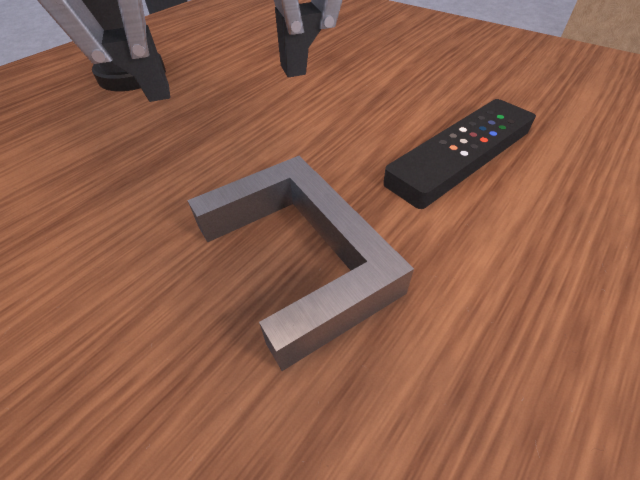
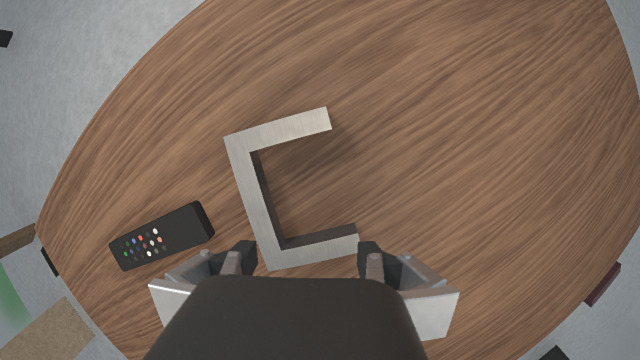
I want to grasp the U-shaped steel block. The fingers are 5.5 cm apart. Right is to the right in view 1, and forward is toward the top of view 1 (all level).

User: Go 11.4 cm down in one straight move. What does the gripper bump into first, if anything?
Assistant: Nothing
